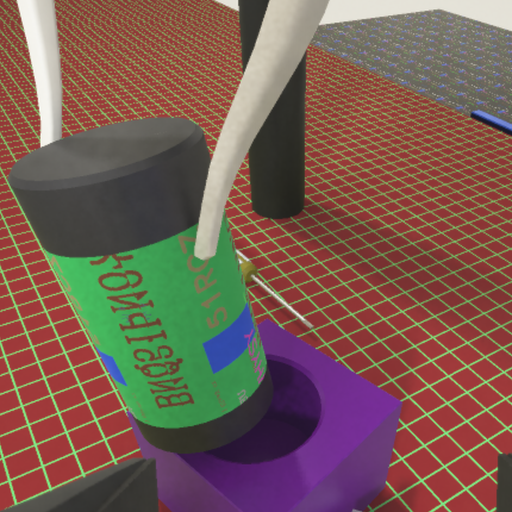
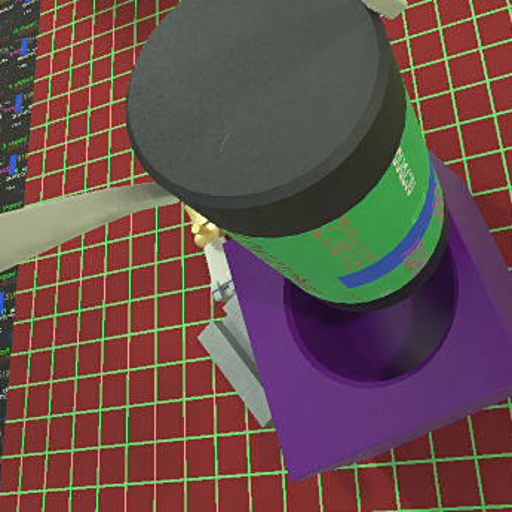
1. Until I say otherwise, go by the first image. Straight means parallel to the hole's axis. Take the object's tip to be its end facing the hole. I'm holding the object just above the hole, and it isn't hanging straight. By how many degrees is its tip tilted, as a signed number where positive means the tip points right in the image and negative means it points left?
8.4°
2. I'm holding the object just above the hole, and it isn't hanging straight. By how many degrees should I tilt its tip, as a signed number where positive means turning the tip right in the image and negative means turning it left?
-8.4°
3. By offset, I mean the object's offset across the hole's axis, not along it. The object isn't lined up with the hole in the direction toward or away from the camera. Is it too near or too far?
Too near
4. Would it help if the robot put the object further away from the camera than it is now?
Yes
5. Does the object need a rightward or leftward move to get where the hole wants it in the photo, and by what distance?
Rightward, 21.0 mm
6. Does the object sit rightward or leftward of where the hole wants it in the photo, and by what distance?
Leftward, 21.0 mm
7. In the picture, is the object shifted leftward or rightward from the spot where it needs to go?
It's shifted leftward.
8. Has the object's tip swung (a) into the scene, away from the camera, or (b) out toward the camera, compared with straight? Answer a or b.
b
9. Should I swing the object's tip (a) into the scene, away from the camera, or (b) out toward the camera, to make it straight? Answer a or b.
a
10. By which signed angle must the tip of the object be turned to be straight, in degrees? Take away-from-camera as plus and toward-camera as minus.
+7.8°
